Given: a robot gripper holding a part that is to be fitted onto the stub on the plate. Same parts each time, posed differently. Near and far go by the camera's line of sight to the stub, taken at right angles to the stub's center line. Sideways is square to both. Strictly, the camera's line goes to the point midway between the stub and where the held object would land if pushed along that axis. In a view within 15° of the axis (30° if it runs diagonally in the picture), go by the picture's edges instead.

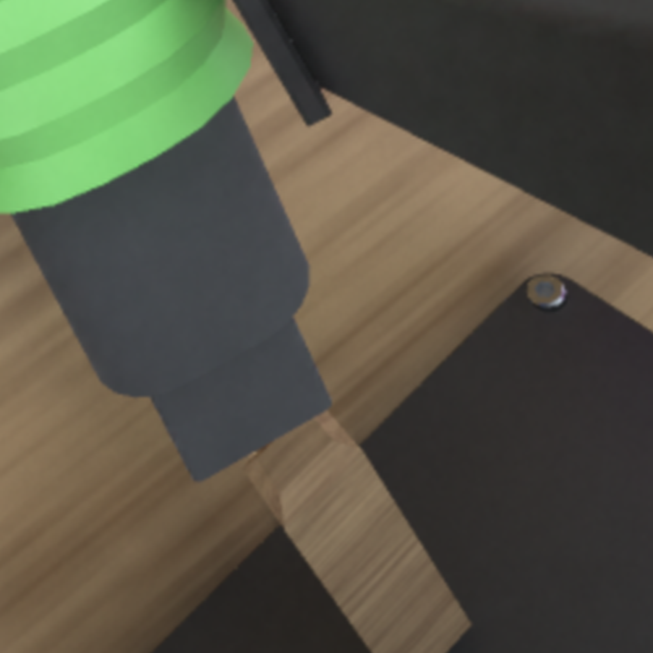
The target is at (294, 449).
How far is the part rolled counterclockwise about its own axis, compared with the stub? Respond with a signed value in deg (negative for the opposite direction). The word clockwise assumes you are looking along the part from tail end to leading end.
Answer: -10

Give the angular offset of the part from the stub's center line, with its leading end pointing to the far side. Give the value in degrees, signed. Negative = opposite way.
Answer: -4

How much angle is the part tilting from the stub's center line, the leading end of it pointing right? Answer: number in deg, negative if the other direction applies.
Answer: -7

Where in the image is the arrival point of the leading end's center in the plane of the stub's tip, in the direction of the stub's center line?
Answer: (283, 457)

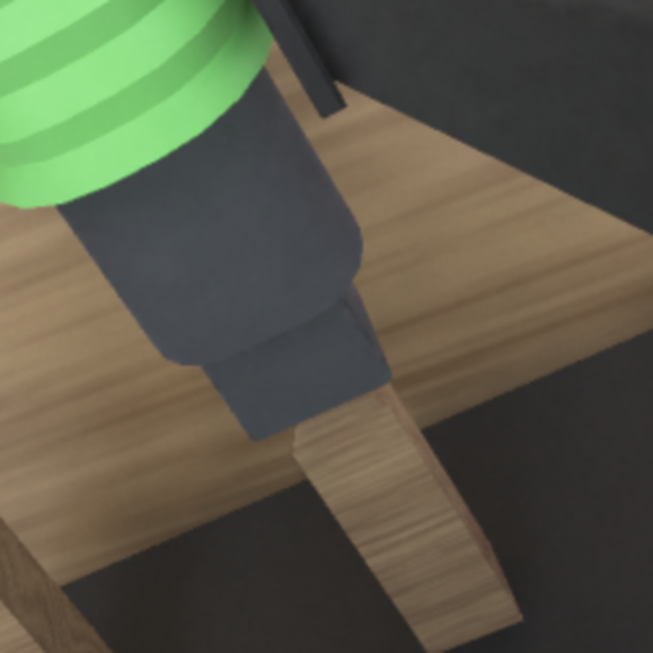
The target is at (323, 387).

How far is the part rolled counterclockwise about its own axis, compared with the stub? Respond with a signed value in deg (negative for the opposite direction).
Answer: 0

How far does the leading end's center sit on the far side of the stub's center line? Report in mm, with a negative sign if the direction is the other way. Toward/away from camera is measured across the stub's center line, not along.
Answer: 0.0

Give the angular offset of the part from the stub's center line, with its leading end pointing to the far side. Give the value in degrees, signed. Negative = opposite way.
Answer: 0

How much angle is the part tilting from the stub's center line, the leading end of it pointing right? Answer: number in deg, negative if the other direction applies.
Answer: 0

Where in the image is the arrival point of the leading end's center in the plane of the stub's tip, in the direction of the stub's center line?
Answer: (323, 387)

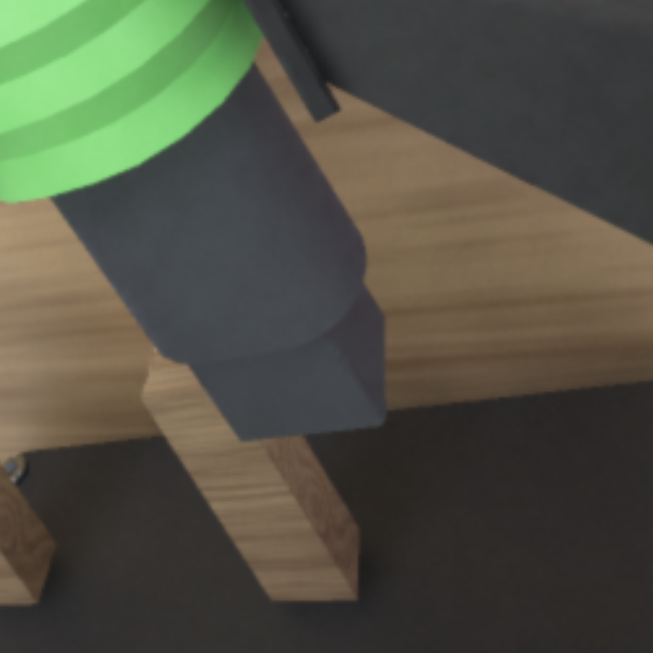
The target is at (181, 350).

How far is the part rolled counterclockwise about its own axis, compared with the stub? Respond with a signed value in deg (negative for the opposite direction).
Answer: -1

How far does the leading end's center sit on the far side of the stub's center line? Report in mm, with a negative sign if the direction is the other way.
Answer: -17.9

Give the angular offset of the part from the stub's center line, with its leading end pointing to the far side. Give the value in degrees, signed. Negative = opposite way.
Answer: 0

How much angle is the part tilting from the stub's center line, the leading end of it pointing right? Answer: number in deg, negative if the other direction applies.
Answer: 2

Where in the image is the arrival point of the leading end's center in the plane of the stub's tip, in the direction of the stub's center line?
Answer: (317, 383)

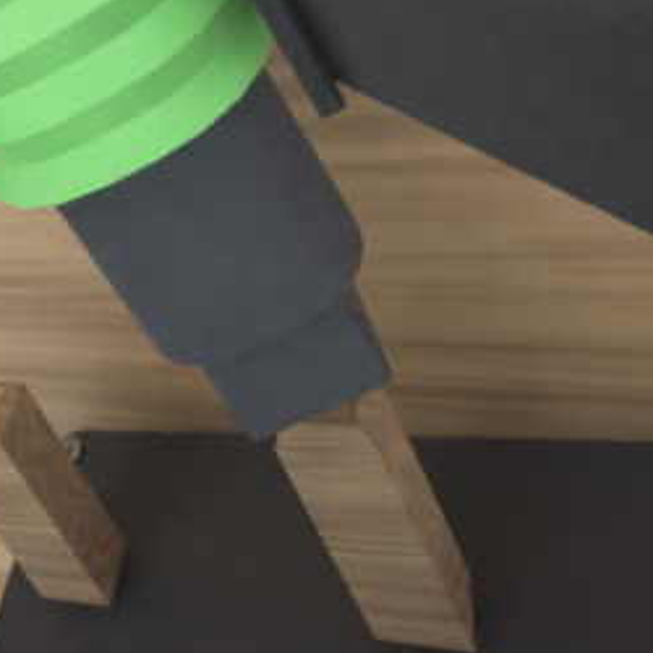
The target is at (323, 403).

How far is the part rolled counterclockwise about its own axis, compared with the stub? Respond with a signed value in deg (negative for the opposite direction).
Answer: 20

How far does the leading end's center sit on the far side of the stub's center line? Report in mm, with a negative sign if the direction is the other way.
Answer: -1.5

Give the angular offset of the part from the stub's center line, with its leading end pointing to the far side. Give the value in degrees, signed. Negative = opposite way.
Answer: -3

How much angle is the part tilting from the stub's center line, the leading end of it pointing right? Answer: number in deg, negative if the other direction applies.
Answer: 5

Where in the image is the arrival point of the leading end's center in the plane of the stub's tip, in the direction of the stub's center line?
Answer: (332, 412)

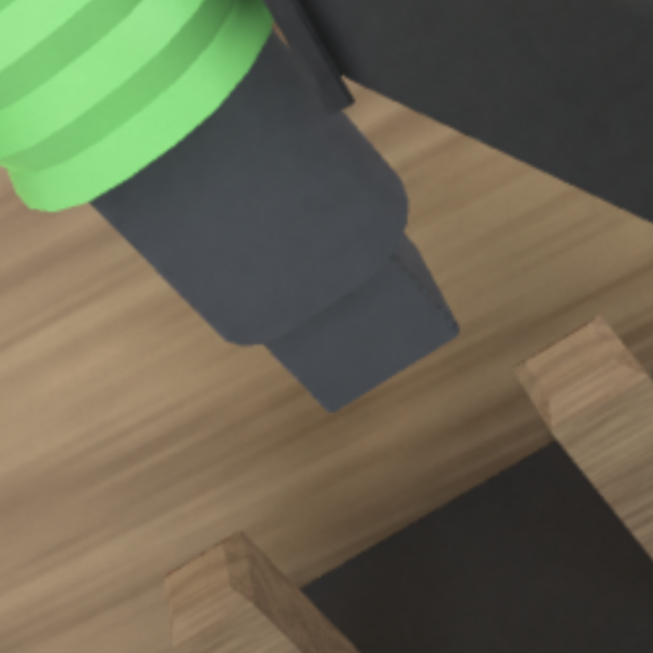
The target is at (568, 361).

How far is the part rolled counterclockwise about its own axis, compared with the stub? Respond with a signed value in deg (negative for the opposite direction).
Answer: -2

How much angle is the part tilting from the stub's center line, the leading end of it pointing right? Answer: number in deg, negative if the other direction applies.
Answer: 2

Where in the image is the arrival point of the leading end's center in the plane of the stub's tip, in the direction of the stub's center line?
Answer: (457, 425)

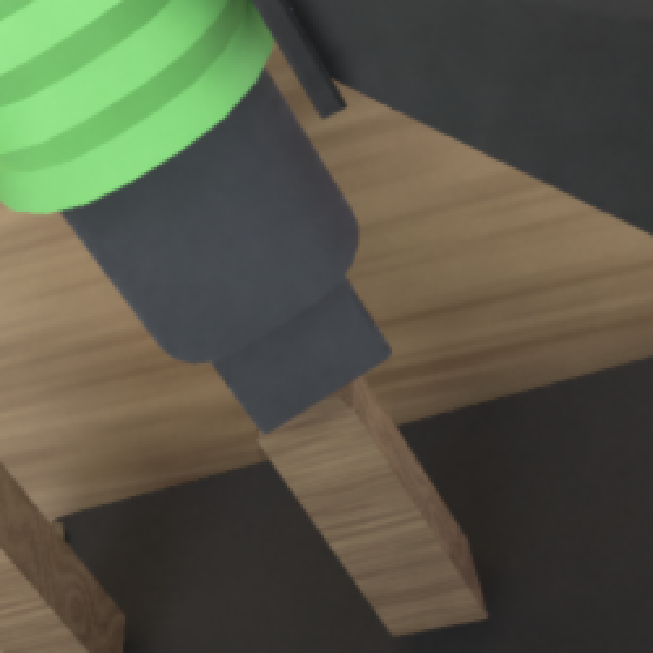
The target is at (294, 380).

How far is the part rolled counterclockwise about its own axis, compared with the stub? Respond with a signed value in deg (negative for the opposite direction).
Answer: 17

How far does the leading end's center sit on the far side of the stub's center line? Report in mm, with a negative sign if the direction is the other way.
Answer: -1.3

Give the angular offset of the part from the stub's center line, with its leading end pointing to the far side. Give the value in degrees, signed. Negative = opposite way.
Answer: 2

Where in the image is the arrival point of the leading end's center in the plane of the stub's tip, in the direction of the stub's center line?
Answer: (320, 372)

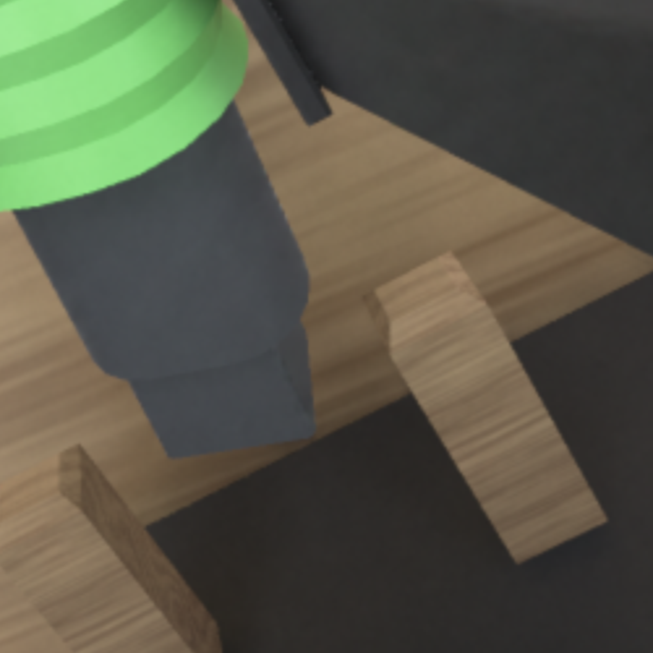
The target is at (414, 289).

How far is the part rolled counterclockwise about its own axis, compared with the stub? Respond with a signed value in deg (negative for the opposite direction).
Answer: -13

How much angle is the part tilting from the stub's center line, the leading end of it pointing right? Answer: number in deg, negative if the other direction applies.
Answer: -7

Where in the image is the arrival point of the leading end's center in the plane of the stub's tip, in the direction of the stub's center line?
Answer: (244, 400)

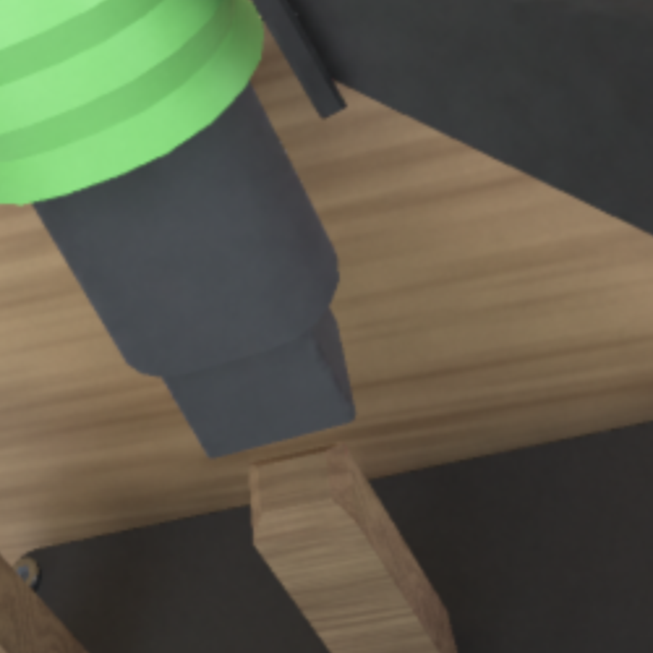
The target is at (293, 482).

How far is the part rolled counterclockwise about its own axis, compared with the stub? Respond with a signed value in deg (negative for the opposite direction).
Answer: 2

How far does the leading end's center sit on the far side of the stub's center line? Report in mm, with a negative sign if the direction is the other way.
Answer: 1.1

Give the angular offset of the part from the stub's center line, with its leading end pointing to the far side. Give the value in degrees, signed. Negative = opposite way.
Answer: -6

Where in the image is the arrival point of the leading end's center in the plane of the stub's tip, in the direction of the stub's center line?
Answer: (316, 451)
